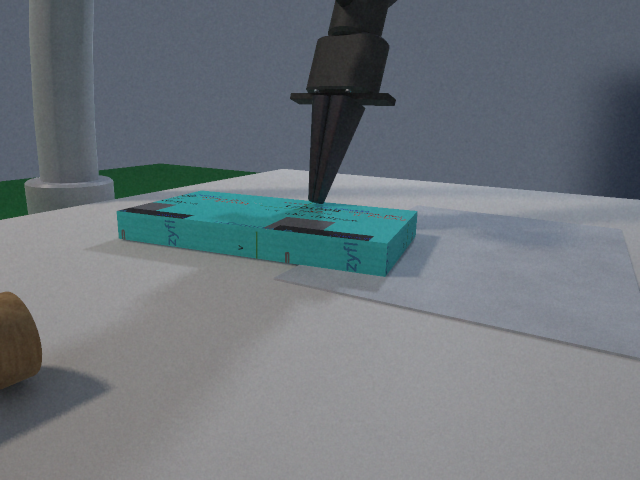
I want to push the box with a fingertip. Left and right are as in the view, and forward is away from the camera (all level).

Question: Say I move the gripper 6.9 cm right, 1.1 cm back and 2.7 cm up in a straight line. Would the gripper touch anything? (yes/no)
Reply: no
